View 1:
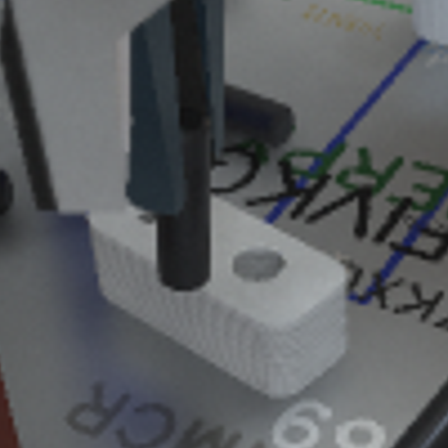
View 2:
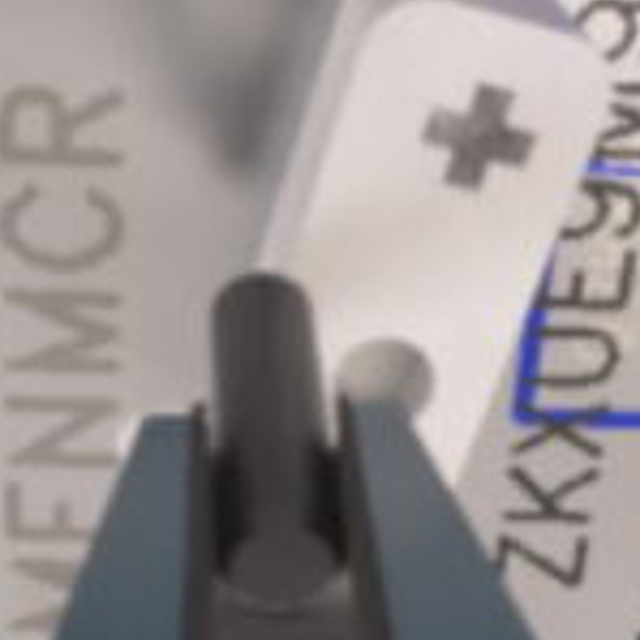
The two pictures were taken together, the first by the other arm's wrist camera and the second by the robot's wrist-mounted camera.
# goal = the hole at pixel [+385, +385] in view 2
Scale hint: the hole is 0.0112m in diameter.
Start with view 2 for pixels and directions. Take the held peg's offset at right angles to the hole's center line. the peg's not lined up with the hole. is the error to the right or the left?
to the left
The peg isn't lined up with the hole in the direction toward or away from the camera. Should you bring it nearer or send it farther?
Farther
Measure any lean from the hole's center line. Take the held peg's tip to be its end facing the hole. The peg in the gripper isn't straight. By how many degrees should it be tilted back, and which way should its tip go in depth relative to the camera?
4.6°, tip away from the camera
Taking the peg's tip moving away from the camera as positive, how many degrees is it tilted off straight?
-4.6°
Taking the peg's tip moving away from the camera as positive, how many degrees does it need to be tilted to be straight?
4.6°
